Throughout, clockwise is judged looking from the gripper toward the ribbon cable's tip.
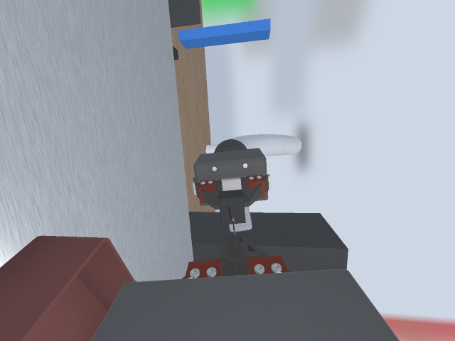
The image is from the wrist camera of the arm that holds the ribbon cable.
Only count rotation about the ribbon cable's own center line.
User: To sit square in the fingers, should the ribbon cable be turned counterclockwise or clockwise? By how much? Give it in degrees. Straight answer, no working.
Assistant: 0°
